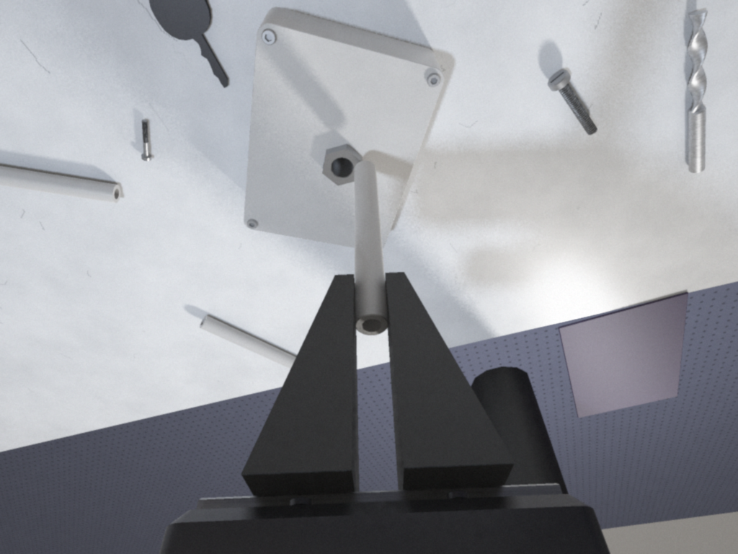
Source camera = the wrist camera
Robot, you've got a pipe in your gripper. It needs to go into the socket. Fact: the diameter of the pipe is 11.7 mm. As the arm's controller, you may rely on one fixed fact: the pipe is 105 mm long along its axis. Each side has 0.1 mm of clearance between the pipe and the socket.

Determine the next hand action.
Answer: Shift the pipe 12.3 mm to the left and 3.7 mm away from the viewer. Then guide it straight in.
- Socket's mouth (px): (342, 168)
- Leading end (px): (365, 170)
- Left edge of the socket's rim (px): (331, 167)
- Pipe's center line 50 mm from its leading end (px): (367, 228)
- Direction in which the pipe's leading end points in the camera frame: [-0.03, -0.69, 0.72]
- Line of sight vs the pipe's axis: 30 deg
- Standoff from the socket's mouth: 9.1 mm
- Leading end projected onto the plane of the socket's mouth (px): (364, 161)
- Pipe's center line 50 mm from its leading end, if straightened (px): (367, 228)
